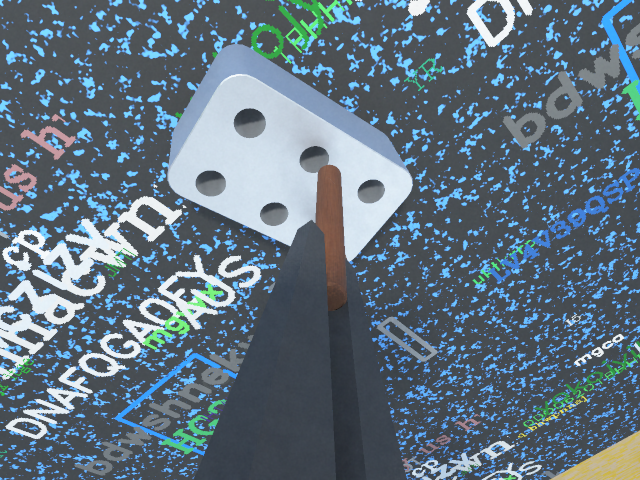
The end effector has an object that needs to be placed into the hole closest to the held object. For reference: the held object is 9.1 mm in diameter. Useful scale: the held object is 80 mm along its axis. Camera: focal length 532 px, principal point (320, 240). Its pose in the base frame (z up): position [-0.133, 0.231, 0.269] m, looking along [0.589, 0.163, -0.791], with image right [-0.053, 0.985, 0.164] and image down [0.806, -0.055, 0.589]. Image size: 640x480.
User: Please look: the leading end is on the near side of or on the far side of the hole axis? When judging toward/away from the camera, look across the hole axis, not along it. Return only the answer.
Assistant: far side

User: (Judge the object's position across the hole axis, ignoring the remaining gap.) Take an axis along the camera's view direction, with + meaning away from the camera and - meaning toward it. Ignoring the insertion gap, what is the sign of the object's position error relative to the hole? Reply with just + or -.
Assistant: +

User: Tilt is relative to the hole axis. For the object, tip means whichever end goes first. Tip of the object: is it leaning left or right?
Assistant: Right.

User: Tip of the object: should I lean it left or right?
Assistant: Left.

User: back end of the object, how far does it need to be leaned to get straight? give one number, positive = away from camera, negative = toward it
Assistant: +9.5°

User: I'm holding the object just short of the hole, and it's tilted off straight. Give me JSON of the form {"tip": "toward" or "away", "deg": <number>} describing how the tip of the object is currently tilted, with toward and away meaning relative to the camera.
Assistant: {"tip": "away", "deg": 9.5}

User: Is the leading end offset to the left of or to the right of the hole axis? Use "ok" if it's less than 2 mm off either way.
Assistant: right

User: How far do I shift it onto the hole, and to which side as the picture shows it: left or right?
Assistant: 3.6 mm to the left

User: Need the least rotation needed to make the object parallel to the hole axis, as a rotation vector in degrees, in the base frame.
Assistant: [-11, 6, 0]

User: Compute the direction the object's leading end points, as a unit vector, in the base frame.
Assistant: [0.11, 0.18, -0.98]

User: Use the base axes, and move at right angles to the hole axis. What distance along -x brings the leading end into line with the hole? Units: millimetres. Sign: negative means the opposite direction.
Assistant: +2.9

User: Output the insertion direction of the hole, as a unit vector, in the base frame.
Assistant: [0.00, 0.00, -1.00]
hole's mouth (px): (314, 159)
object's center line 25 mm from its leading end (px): (329, 203)
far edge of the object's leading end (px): (332, 183)
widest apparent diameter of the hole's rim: 30 px
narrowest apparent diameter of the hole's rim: 26 px
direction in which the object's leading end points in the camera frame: [0.01, -0.50, 0.87]
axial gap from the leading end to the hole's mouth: 7.4 mm
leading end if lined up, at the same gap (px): (317, 168)
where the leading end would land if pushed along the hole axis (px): (326, 165)
